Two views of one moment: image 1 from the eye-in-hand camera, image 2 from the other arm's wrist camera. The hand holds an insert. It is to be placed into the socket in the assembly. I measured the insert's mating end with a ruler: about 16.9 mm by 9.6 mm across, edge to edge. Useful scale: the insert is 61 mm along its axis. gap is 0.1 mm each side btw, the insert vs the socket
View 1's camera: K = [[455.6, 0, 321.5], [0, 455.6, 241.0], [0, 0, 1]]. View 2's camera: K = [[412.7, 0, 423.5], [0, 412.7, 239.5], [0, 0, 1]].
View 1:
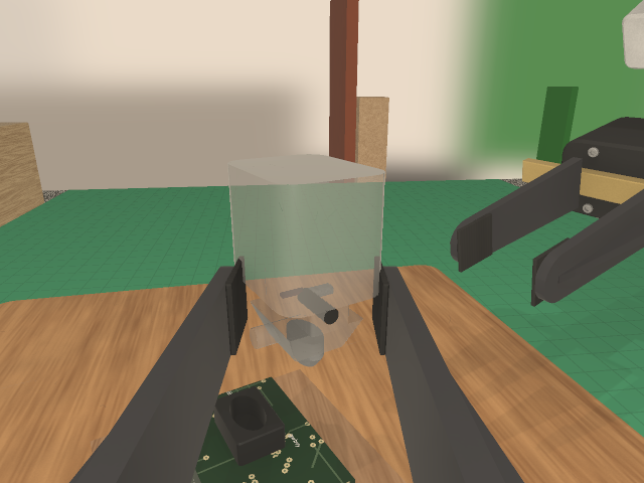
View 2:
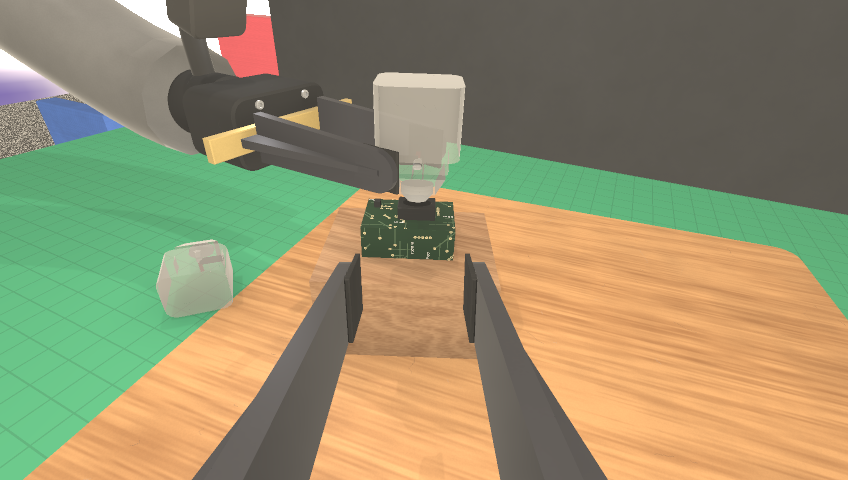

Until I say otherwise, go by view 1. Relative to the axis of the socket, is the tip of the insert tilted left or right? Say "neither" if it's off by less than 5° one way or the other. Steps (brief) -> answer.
Tip at (305, 358)
50 mm back along its center line: (302, 206)
If it were straight, that would be at (302, 206)
The difference has a component of 0.1 px left
At about 3.52 px/mm, that's 0.1 / 3.52 = 0.0 mm
Its upper end leans asin(0.0 / 50) = 0° that way
So: neither

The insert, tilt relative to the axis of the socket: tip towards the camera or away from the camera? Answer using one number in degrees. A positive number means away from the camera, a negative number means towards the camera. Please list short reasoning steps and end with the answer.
Tip at (305, 358)
50 mm back along its center line: (302, 206)
If it were straight, that would be at (302, 206)
The difference has a component of 0.2 px towards the camera
At about 0.92 px/mm, that's 0.2 / 0.92 = 0.2 mm
Its upper end leans asin(0.2 / 50) = 0° that way
So: 0

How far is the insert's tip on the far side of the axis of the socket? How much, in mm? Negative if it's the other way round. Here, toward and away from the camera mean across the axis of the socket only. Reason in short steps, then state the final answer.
View 1: tip at (305, 358), socket at (247, 412)
View 2: tip at (416, 199), socket at (416, 202)
Let g be the gap along the axis, d the offset away from view 1's camera, and s the offset to the right in view 1
s ≈ 18.5 mm
In view 1 it looks 13.9 mm out along the axis: 0.78 g + 0.63 d - 0.05 s = 13.9
In view 2 it looks 1.5 mm out along the axis: 0.89 g - 0.19 d - 0.41 s = 1.5
Solving: g = 12.0 mm, d = 8.6 mm
So: +8.6

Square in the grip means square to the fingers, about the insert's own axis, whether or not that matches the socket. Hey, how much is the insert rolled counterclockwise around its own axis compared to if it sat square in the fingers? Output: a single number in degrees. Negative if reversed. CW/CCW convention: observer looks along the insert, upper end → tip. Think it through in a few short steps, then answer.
Across its tip, its midline runs from (297, 360) to (312, 355)
Square in the fingers, that would run from (296, 358) to (314, 358)
So it's rolled about 31° counterclockwise
So: +31

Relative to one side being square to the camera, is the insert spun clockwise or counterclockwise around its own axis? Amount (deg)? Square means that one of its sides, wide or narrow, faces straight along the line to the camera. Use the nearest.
28° counterclockwise
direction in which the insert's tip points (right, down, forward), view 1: [0.00, 0.94, 0.33]
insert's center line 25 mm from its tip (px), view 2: (417, 155)
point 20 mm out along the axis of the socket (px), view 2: (417, 171)
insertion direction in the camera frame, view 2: [-0.03, 0.85, 0.53]
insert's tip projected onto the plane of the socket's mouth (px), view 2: (416, 219)
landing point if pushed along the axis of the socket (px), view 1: (305, 389)
